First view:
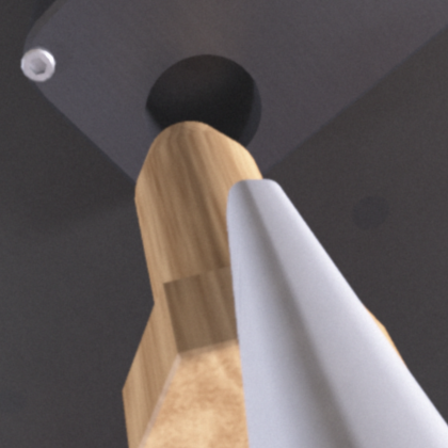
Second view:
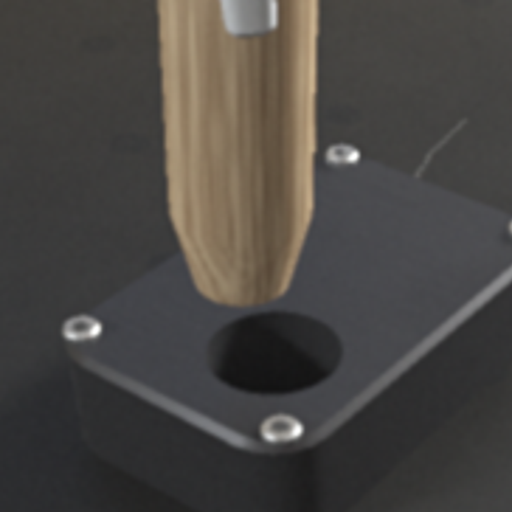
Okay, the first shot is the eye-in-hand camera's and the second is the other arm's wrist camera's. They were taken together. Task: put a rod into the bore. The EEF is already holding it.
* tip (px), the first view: [187, 160]
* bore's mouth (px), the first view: [203, 114]
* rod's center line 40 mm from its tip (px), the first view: [223, 270]
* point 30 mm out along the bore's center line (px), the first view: [219, 180]
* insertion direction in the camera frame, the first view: [-0.06, -0.65, 0.76]
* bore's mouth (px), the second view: [274, 351]
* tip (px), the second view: [242, 279]
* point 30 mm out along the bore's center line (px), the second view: [265, 209]
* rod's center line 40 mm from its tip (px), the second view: [238, 60]
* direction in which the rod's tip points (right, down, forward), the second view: [-0.08, 0.73, 0.68]
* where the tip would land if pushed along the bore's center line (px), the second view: [248, 361]
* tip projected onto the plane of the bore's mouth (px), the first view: [180, 122]
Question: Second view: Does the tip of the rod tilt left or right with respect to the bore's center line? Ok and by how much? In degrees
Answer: left, 3°
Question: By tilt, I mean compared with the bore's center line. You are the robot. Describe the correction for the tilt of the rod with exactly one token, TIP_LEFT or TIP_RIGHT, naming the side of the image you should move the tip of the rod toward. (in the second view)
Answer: TIP_RIGHT
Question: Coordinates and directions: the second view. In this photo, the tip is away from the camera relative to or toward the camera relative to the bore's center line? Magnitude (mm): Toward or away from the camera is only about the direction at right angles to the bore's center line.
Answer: toward, 2.3 mm
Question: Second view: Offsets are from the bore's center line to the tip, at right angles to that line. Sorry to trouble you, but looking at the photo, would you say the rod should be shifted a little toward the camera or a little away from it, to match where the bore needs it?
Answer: away
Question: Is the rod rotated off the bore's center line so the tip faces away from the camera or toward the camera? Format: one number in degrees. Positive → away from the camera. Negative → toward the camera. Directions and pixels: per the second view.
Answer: -1
